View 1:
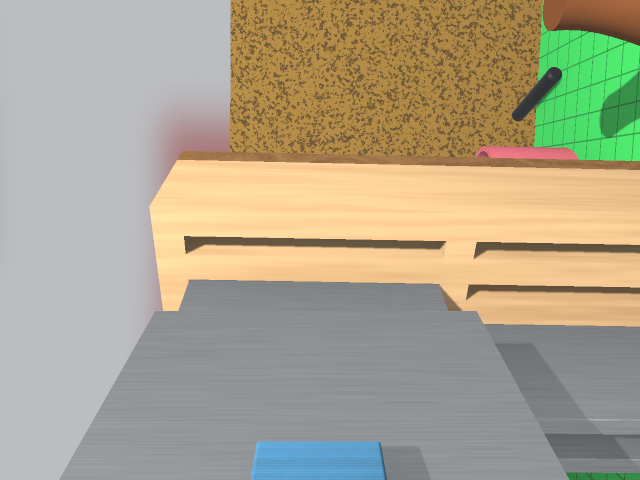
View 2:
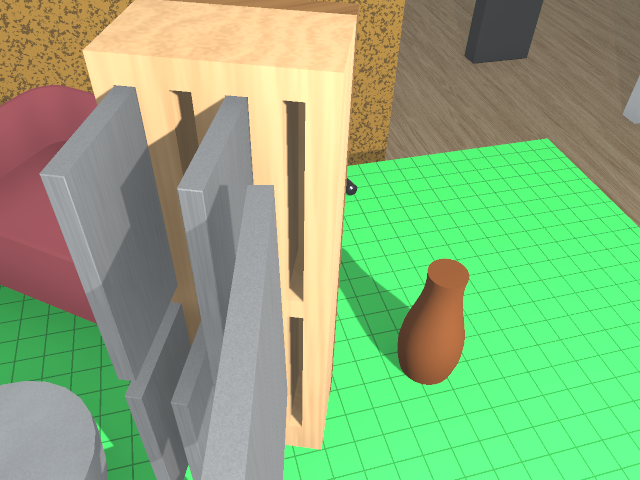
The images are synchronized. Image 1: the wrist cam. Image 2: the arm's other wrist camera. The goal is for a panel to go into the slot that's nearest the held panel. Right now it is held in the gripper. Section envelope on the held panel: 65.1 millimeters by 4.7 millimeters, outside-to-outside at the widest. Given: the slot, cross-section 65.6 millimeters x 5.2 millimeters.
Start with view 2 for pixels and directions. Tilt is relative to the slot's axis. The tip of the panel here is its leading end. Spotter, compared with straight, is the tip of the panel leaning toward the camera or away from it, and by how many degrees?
Away from the camera, 2°
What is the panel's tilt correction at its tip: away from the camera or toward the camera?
The tip needs 2° toward the camera.
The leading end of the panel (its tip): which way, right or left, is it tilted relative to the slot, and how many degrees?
Left, 7°
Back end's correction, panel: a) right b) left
b
